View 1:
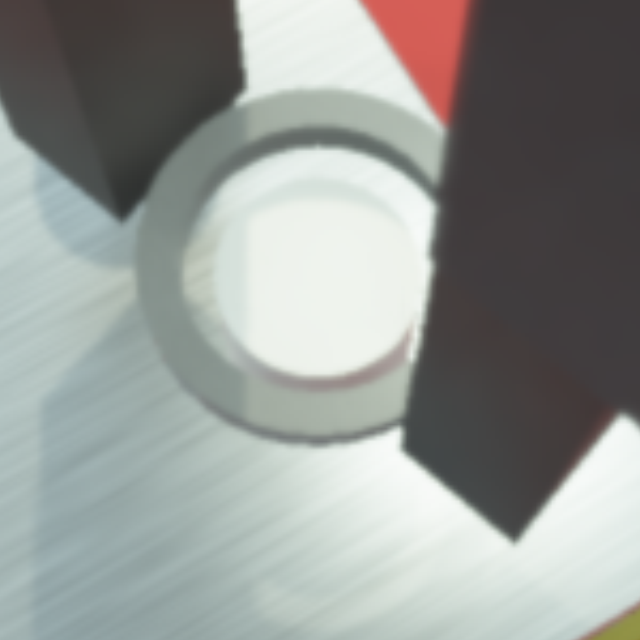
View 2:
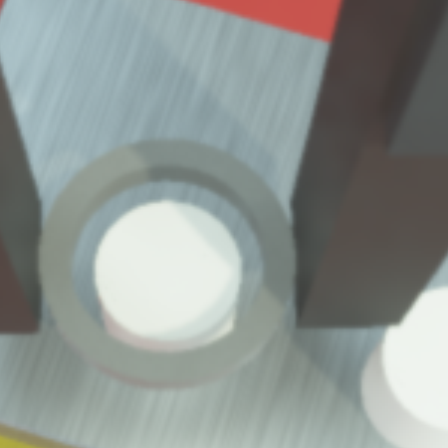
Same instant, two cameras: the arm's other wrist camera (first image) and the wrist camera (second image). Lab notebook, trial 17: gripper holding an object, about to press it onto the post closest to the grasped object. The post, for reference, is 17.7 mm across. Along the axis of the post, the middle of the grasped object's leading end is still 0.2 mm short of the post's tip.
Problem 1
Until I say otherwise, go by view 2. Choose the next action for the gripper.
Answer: It's lined up and straight, so push it straight on.

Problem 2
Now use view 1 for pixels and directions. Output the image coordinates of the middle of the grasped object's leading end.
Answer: (319, 274)

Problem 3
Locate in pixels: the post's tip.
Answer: (318, 275)

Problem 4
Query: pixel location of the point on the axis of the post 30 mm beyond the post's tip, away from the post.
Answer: (315, 132)

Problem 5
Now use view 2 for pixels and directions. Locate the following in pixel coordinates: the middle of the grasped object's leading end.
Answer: (167, 269)

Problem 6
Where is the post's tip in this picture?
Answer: (168, 270)

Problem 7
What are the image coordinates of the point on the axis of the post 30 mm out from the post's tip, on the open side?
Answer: (166, 169)

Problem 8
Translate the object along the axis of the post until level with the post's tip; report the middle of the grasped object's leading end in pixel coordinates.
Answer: (167, 270)

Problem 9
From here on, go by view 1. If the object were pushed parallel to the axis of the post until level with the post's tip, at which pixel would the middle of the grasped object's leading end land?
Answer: (319, 275)

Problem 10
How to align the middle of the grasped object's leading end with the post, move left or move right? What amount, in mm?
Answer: left, 0.1 mm

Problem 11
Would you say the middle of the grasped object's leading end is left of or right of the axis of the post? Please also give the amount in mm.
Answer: right, 0.1 mm
